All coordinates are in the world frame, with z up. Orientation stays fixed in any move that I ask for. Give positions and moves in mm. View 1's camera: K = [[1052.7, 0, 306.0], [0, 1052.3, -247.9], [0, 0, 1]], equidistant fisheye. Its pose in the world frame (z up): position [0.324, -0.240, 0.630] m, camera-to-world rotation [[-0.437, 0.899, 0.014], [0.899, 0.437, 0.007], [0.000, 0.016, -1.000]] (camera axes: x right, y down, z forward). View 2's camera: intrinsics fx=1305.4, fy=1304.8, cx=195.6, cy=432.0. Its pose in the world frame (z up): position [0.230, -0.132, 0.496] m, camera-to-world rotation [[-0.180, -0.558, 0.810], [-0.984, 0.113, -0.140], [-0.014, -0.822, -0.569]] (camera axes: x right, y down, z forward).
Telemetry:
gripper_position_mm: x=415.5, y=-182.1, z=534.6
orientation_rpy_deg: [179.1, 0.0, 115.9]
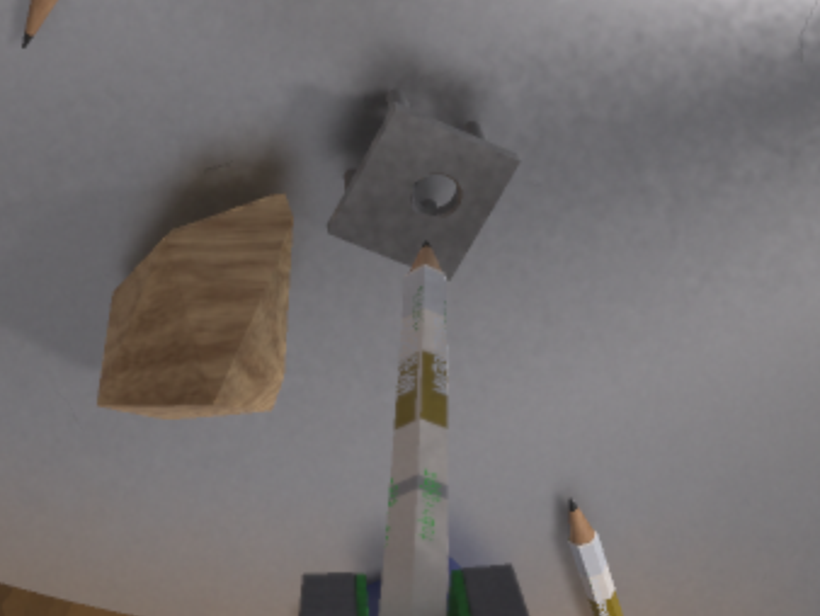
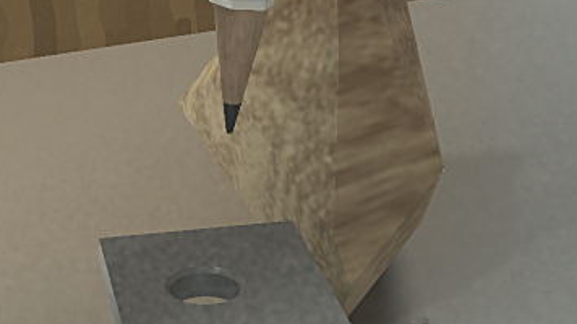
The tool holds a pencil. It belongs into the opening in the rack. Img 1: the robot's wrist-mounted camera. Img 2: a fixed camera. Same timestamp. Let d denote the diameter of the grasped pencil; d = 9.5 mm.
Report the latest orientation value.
[179.1, 0.0, 115.9]
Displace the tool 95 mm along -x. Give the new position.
x=320.5, y=-182.1, z=534.6
